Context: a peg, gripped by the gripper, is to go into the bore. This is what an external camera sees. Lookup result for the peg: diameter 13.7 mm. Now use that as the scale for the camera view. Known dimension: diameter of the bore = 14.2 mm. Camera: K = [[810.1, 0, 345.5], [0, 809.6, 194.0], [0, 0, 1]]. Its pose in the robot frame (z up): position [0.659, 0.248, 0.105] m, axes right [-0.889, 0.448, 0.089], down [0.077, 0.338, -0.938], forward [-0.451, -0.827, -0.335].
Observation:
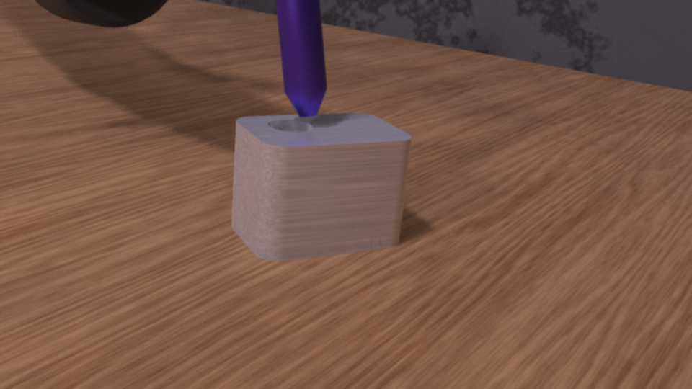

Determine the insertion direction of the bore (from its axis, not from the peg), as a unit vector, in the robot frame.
[0.00, 0.00, -1.00]
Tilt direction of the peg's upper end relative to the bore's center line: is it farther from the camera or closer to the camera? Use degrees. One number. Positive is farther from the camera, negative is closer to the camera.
8
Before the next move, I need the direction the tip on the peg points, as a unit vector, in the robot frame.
[-0.09, 0.20, -0.98]
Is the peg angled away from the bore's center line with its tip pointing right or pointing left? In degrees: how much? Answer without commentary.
right, 9°
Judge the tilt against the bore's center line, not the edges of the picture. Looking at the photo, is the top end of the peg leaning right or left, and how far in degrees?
Left, 9°
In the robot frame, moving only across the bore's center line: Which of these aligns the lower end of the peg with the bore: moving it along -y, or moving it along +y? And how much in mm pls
-y, 0.8 mm
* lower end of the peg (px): [308, 115]
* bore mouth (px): [290, 125]
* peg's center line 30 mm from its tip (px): [299, 20]
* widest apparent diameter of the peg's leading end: 18 px
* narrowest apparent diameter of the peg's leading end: 2 px
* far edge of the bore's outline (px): [290, 120]
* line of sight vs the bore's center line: 75°
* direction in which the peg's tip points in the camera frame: [0.08, 0.98, 0.21]
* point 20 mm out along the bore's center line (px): [294, 63]
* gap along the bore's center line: 3.3 mm
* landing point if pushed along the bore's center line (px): [307, 125]
